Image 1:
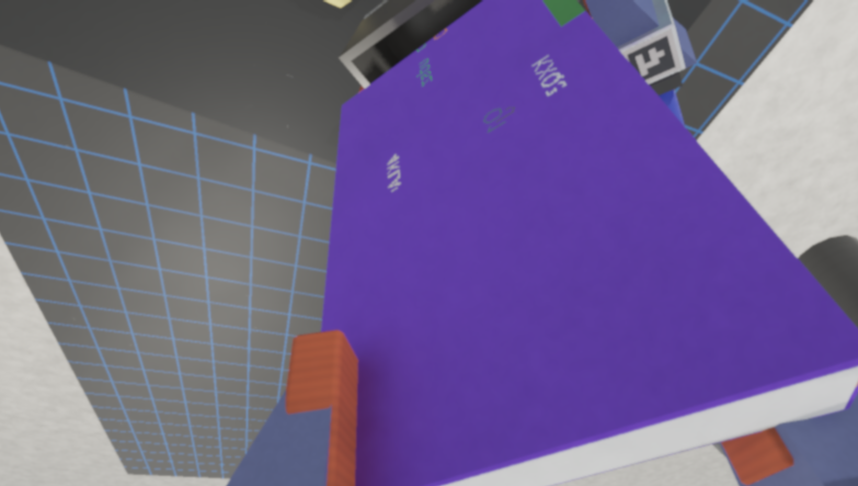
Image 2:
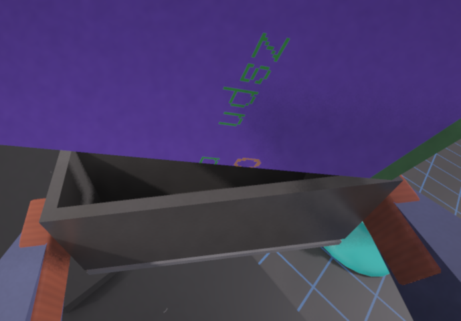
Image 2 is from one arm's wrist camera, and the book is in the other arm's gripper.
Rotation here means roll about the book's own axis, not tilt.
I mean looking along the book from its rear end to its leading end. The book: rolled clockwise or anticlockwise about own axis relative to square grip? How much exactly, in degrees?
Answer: Anticlockwise, 29°
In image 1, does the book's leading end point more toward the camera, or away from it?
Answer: Away
